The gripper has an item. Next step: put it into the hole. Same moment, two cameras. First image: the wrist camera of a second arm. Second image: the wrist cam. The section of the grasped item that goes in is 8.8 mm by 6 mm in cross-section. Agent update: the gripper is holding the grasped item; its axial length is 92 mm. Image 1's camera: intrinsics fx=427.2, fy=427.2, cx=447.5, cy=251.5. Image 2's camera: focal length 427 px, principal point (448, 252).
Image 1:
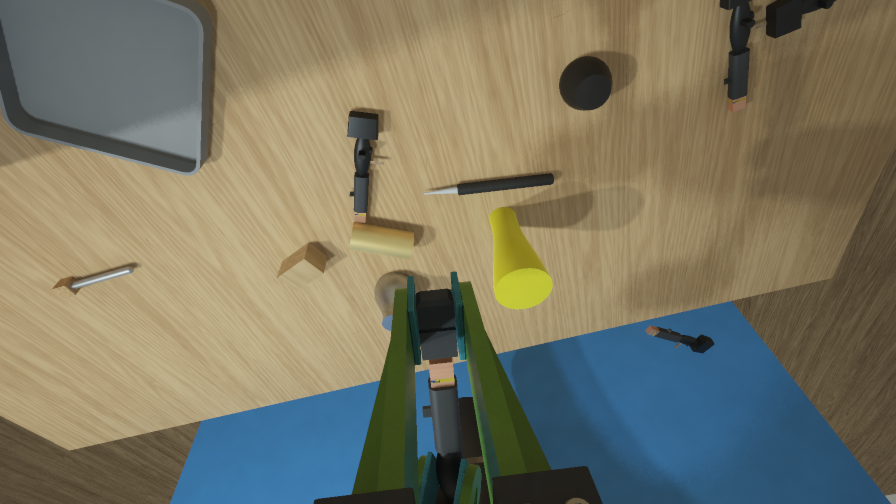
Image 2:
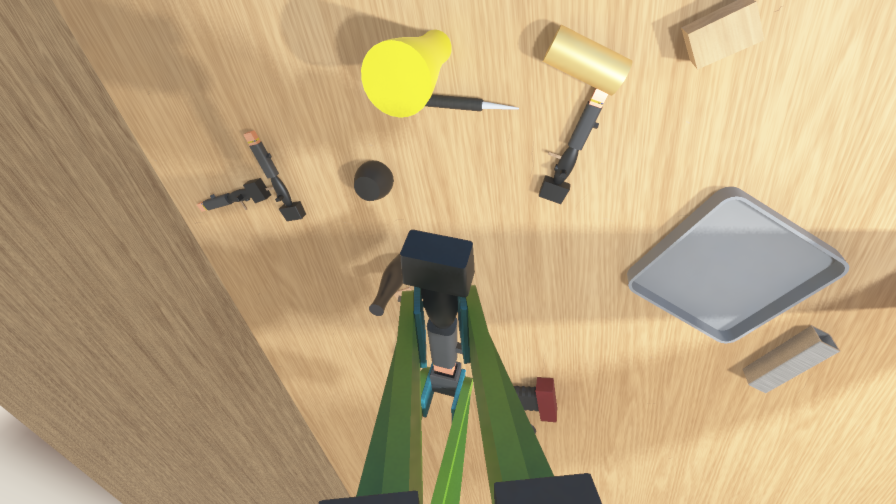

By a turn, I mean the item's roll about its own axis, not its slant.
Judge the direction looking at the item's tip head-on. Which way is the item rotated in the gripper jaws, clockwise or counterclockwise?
counterclockwise
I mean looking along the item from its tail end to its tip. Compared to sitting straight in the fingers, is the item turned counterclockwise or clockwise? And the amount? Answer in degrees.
20 degrees clockwise
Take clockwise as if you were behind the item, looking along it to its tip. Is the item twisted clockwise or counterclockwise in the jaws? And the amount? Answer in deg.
20 degrees clockwise
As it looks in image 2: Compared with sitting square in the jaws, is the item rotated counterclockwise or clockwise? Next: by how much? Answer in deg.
20 degrees clockwise
